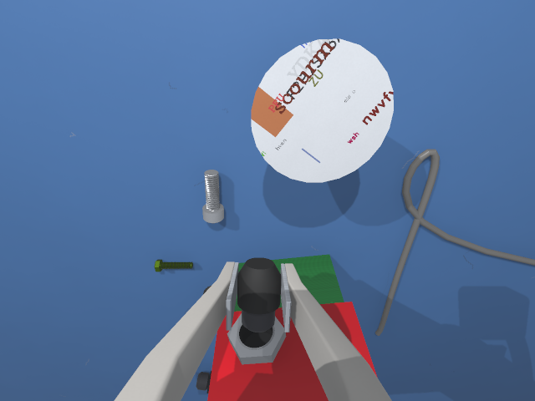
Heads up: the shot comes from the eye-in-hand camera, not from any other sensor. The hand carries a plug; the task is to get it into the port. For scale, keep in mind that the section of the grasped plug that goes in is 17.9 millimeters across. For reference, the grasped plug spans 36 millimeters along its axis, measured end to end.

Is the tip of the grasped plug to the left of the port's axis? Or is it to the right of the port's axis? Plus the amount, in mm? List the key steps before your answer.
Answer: Leading end at (258, 325), port at (255, 331)
Gap along the axis ≈ 3.8 mm
Pushed straight in, it lands at (258, 329)
Its miss has a component of 3.5 px to the right
Scale that way ≈ 1.84 px/mm
Offset = 3.5 / 1.84 = 1.9 mm
=> 1.9 mm right
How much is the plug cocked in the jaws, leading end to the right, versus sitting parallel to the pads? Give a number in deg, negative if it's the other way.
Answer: 0
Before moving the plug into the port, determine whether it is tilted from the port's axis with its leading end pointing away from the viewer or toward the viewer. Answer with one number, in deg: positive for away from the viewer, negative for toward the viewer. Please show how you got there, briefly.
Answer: If it were straight, the plug would be seen about 36° from end-on
It's seen about 55° from end-on
Its tail end leans 55 - 36 = 19° away from the viewer, so its leading end points toward the viewer
=> -19
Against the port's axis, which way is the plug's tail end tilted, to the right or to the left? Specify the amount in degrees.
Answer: 12° right
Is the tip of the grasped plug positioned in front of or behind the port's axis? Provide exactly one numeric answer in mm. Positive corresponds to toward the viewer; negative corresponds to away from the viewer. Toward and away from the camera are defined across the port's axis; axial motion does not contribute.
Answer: -0.9
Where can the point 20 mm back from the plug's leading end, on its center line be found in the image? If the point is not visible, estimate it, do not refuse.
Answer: (259, 291)
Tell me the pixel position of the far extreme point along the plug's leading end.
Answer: (255, 318)
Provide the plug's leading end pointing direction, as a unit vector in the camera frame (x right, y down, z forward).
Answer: [-0.03, 0.98, 0.21]
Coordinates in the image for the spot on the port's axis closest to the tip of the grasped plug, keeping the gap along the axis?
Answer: (254, 327)
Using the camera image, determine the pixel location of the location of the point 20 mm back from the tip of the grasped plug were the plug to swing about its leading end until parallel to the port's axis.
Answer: (252, 300)
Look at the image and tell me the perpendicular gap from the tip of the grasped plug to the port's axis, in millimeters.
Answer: 2.1
